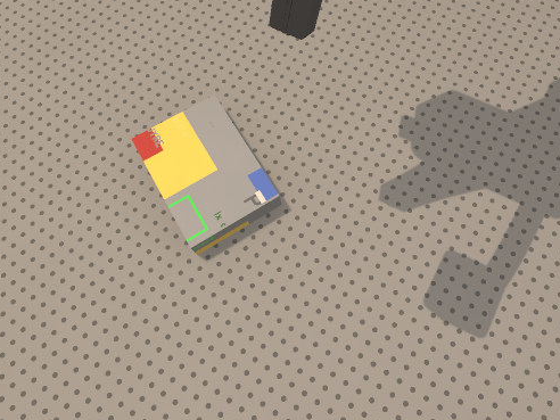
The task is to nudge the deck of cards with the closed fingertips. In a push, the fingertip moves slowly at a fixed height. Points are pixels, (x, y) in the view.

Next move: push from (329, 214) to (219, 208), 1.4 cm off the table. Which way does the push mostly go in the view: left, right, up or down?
left

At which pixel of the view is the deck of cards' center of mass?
(206, 171)

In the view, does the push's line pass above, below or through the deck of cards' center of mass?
Below it

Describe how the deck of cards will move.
It slides, and turns clockwise by about 15° (seen from above).
